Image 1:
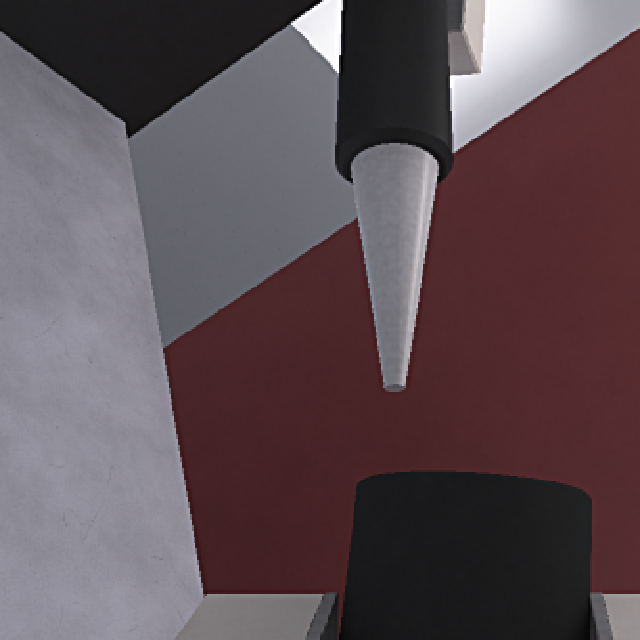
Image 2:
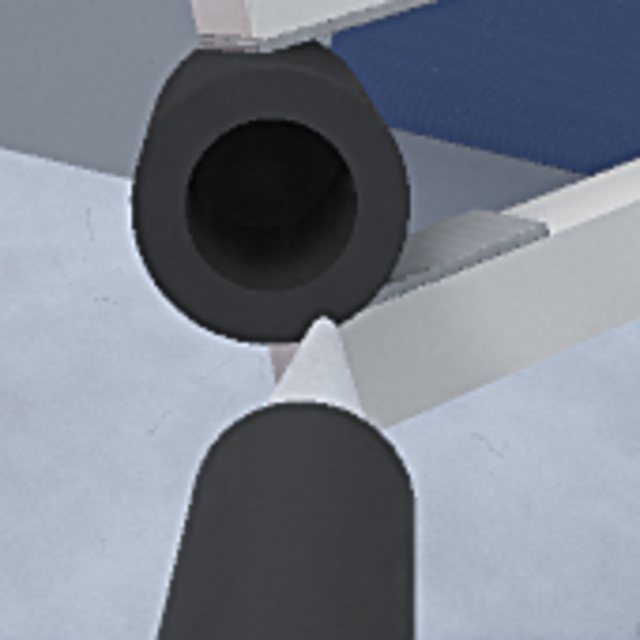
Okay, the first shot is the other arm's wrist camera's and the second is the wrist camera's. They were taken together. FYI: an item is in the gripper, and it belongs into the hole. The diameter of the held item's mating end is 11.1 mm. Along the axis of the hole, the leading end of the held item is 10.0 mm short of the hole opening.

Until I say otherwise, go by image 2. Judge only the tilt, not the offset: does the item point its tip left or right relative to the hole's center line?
right

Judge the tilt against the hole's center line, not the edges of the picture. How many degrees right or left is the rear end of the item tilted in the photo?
6° left.

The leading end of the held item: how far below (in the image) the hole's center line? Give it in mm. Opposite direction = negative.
8.7

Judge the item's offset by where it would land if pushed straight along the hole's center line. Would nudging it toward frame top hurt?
No

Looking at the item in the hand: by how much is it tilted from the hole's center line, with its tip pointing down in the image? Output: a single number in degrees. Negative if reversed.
-8

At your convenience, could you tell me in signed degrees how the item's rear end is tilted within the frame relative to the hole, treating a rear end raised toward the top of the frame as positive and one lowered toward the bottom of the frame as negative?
-8°

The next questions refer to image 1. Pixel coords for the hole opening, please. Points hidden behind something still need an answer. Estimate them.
(474, 490)

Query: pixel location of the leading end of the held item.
(394, 388)

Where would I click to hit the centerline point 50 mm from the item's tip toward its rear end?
(394, 46)

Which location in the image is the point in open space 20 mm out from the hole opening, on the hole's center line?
(485, 311)

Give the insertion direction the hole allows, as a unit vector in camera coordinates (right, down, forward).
[-0.05, 0.90, -0.44]

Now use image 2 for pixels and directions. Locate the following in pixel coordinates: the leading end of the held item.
(324, 331)

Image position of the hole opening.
(271, 205)

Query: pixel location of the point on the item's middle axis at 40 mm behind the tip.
(294, 584)

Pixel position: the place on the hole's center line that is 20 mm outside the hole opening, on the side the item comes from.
(277, 252)

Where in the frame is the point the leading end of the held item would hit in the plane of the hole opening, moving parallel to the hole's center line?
(318, 302)

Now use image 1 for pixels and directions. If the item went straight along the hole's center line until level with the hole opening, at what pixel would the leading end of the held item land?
(385, 482)

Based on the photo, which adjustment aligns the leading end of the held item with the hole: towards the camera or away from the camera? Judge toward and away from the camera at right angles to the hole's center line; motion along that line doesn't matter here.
away

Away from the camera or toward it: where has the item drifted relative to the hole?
Toward it
